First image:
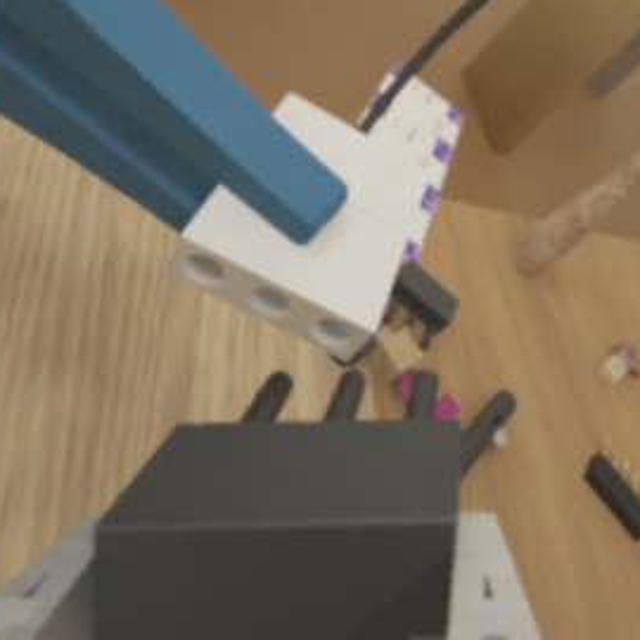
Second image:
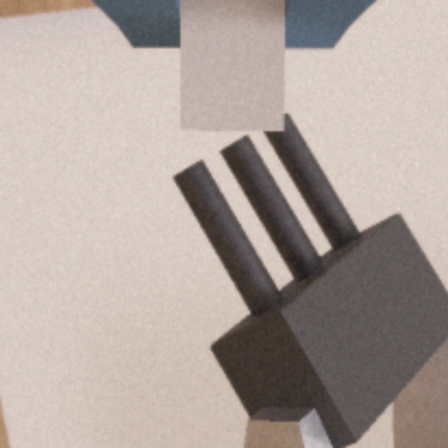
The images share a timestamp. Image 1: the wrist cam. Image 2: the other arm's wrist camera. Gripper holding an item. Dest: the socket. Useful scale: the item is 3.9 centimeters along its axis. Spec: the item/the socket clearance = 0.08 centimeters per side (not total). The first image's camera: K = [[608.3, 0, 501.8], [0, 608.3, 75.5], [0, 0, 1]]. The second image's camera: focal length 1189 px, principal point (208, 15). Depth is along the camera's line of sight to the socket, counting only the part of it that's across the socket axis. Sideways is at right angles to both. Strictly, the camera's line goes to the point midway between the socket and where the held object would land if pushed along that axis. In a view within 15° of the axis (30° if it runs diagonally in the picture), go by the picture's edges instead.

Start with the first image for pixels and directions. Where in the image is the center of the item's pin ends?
(352, 383)
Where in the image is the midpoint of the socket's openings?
(269, 302)
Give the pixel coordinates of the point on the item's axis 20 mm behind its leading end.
(323, 462)
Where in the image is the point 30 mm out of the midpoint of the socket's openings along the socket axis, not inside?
(164, 498)
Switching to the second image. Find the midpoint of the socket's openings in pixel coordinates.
(232, 112)
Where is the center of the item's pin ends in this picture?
(233, 142)
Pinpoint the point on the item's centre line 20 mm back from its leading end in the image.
(307, 267)
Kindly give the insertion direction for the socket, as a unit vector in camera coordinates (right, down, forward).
[0.01, -1.00, -0.03]
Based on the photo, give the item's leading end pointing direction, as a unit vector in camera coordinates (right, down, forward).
[-0.51, -0.85, 0.13]
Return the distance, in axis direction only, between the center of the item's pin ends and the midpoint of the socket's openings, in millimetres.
6
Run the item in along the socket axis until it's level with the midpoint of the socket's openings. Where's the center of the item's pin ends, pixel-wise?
(233, 97)
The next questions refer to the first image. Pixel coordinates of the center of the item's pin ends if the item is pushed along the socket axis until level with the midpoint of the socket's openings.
(364, 348)
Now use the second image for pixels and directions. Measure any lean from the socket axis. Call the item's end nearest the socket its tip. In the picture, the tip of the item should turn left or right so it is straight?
right
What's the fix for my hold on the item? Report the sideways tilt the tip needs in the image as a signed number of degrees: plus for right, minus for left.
31°
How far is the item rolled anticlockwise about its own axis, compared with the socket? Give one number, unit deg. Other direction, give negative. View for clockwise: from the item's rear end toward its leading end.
34
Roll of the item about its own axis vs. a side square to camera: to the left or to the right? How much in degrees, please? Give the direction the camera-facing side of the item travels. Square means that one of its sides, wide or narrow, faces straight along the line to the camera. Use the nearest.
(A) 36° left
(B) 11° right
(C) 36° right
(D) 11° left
A
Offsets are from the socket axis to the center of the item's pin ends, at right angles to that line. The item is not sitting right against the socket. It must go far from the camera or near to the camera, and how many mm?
Near to the camera, by 18 mm.
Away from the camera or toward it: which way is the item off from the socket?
away
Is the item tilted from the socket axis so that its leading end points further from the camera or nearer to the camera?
further
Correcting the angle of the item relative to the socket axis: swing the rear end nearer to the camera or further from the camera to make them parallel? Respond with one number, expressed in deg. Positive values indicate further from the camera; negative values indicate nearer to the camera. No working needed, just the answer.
10
